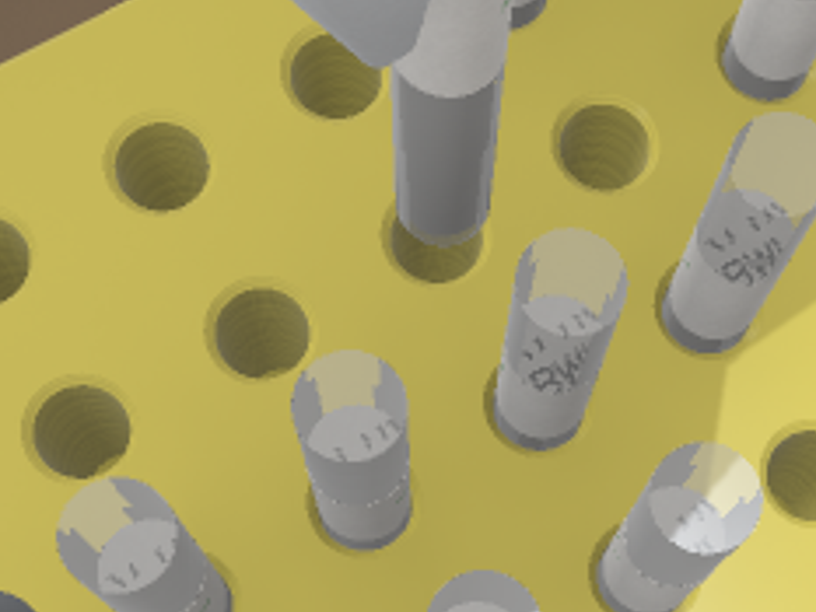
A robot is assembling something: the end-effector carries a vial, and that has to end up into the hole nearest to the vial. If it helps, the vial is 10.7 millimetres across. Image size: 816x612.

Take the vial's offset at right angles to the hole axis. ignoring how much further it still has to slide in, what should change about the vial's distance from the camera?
make it farther
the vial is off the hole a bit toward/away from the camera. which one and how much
toward, 0.8 mm
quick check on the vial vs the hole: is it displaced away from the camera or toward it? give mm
toward the camera, 0.8 mm
